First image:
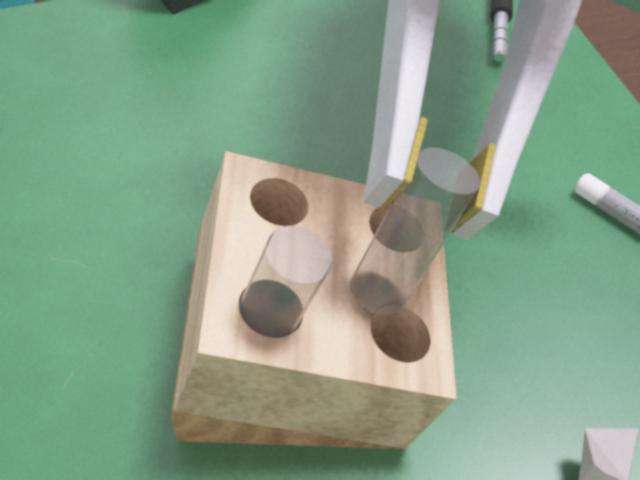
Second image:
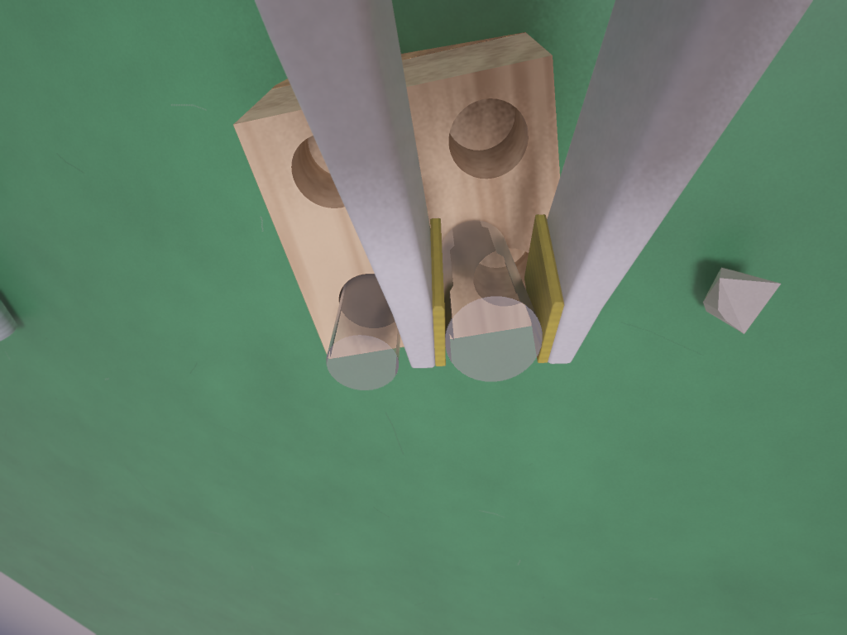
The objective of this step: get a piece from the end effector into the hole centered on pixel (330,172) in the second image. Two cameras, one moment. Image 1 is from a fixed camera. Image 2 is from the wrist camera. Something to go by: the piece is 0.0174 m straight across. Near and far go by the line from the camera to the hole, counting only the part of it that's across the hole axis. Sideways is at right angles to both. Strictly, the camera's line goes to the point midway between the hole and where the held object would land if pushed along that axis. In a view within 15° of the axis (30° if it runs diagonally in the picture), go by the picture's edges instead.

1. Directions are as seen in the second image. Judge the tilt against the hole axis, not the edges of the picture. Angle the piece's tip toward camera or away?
toward

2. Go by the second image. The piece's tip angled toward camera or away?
away

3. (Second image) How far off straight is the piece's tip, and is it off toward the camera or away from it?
9°, away from the camera

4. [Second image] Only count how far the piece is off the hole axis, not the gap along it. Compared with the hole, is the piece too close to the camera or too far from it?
Too far

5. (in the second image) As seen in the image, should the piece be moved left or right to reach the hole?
Left
